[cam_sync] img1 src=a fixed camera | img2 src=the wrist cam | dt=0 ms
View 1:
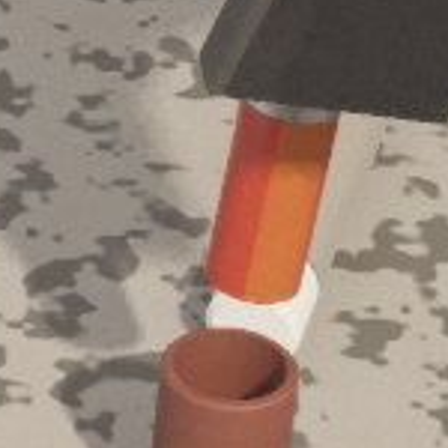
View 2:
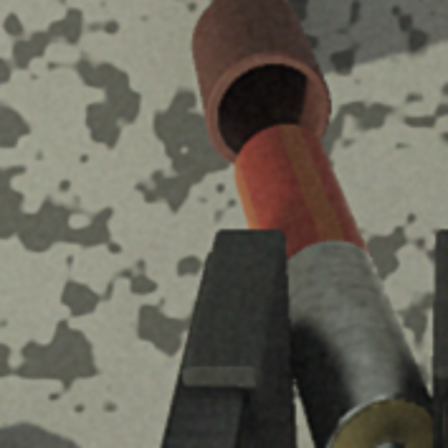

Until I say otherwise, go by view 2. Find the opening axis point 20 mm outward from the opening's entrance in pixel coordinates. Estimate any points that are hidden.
(293, 190)
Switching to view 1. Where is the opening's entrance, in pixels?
(230, 365)
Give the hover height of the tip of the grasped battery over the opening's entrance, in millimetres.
11
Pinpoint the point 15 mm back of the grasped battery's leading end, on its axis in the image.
(278, 159)
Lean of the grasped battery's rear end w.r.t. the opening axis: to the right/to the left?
Right
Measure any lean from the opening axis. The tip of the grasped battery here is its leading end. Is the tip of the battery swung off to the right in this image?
No.
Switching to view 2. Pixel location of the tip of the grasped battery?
(279, 165)
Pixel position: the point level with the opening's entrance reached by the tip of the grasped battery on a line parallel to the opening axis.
(267, 123)
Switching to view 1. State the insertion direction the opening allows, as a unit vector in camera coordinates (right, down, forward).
[-0.05, 0.81, 0.59]
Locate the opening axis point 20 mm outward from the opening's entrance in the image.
(247, 213)
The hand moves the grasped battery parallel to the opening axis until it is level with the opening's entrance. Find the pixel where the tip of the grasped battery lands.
(241, 367)
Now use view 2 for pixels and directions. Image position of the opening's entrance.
(269, 113)
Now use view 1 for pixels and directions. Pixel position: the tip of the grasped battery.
(251, 280)
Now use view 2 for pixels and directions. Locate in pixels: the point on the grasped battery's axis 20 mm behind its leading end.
(319, 274)
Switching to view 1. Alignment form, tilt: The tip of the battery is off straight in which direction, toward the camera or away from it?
The tip is off straight by 5.0° toward the camera.
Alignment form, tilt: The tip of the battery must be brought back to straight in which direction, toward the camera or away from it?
The tip must be brought back 5.0° away from the camera.
